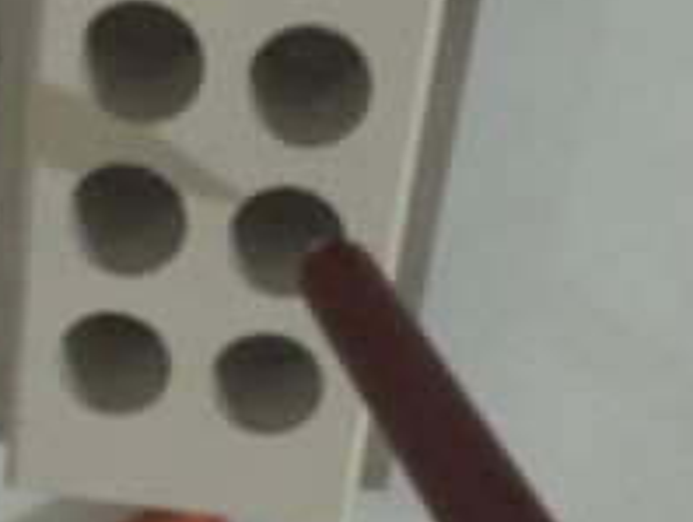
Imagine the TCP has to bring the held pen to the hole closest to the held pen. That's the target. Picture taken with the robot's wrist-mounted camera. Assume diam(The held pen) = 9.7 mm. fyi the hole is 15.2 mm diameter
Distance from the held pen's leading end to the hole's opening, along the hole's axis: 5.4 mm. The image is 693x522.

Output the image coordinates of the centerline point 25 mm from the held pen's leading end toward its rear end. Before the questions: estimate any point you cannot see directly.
(367, 325)

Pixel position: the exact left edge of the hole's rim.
(226, 240)

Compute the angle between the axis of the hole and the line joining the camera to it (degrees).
24

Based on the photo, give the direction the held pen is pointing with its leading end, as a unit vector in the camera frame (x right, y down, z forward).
[-0.26, -0.53, 0.81]

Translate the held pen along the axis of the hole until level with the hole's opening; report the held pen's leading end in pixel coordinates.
(313, 222)

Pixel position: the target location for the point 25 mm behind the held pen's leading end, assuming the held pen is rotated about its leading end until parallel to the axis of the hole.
(310, 330)

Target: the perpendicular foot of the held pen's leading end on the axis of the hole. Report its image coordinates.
(285, 261)

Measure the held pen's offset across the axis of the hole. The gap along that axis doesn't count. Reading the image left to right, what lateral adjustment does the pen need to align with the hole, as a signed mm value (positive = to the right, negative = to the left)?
-3.2 mm

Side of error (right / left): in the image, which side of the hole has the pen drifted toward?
Right

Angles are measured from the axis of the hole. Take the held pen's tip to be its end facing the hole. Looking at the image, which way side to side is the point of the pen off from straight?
Left

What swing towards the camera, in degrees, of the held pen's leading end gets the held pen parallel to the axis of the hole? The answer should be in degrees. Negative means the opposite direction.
1

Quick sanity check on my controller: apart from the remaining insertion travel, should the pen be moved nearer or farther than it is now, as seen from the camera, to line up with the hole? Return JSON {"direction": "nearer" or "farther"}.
{"direction": "farther"}

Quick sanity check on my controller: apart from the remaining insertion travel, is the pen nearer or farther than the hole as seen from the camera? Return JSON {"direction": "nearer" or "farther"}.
{"direction": "nearer"}
